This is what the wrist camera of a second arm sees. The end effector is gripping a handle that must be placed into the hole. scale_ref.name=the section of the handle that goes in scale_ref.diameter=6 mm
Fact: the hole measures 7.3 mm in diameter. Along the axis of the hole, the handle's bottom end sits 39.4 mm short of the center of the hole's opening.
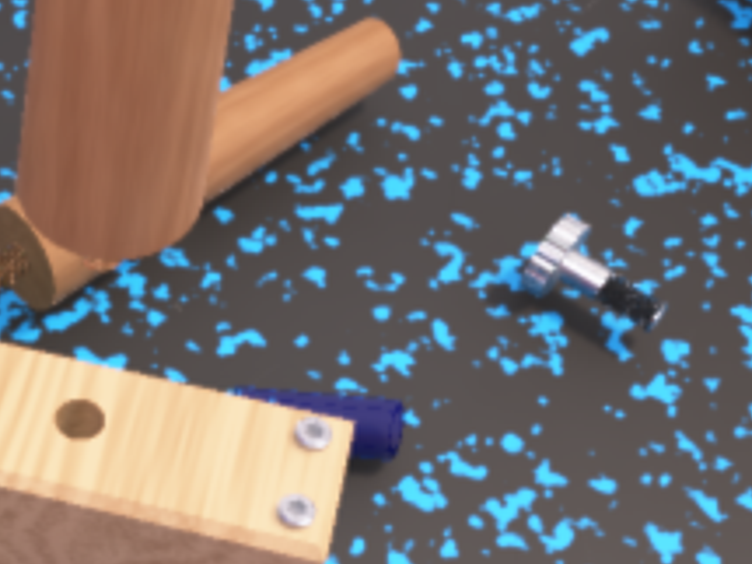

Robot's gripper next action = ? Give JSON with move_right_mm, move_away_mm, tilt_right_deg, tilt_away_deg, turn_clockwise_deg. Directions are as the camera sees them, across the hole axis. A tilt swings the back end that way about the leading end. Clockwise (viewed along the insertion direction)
{"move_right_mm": -0.2, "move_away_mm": 5.7, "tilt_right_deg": 0, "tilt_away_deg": 3, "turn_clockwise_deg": 0}
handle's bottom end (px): (101, 251)
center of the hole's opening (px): (79, 419)
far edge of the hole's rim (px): (82, 398)
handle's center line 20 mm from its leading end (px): (118, 119)
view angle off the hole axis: 37°
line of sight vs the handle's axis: 41°
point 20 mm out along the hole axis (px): (90, 325)
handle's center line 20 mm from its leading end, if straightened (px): (118, 112)
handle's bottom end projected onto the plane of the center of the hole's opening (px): (77, 452)
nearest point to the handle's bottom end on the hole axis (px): (103, 214)
